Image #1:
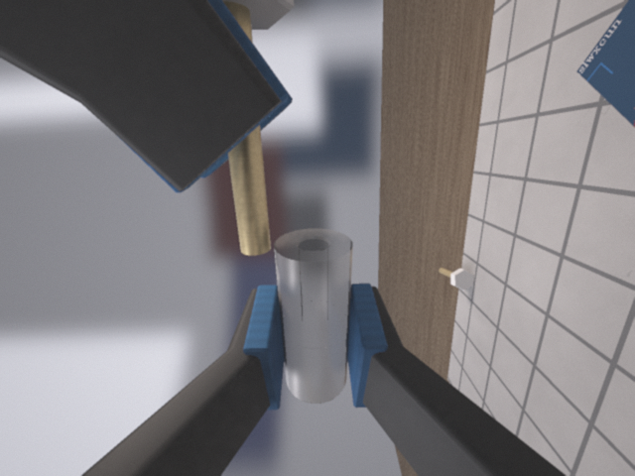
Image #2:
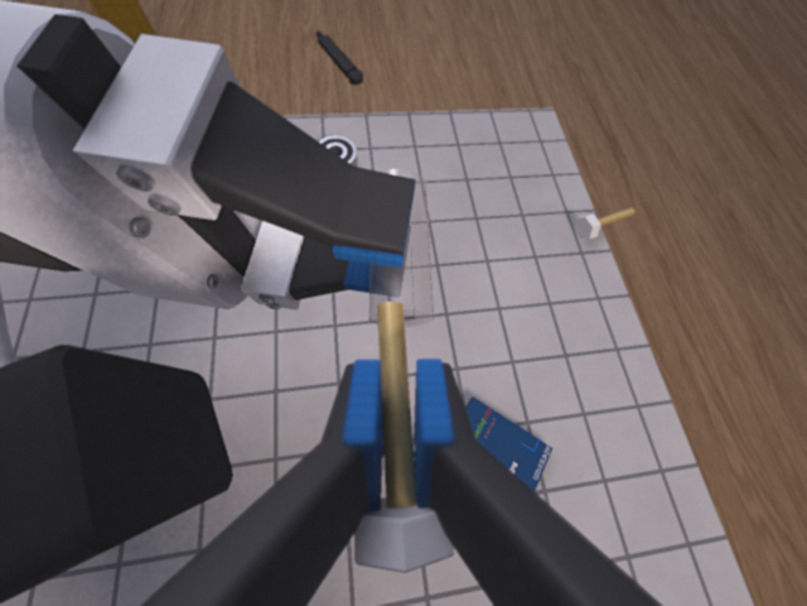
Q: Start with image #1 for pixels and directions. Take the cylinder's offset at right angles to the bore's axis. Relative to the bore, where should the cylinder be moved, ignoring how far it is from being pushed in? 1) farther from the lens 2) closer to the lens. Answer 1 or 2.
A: 1
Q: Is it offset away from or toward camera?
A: Toward
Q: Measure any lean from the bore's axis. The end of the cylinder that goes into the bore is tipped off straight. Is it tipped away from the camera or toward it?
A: toward
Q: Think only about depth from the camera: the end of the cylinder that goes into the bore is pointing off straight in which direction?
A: Toward the camera
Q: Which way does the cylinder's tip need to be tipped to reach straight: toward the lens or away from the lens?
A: Away from the lens, by 2°.
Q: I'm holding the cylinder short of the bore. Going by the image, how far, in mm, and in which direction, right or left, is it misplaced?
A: 12.9 mm, left
